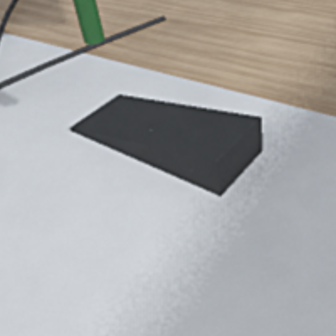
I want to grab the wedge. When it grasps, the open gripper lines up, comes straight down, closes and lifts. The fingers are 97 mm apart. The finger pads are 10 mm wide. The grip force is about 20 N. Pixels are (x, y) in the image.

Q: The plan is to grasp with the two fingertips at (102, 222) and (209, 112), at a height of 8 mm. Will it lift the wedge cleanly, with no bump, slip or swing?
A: Yes.
